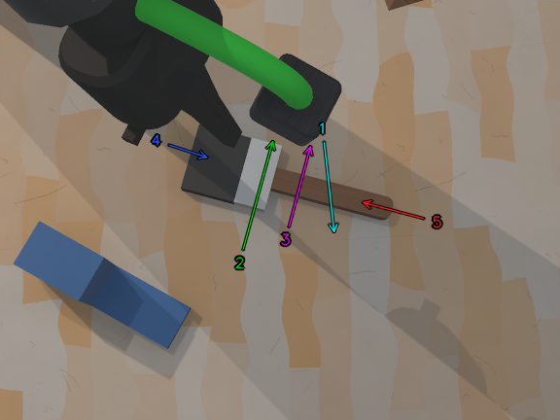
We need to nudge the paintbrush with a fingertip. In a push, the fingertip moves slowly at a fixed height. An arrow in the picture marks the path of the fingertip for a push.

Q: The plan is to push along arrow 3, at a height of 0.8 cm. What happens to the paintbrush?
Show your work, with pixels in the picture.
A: The push goes from (288, 226) to (310, 146).
In the picture, it goes mostly up.
The center of mass is at (267, 177).
The push's line passes right of the center of mass.
Pushing up, right of the center of mass, turns it counterclockwise.
Answer: It slides, and turns counterclockwise by about 35° (seen from above).
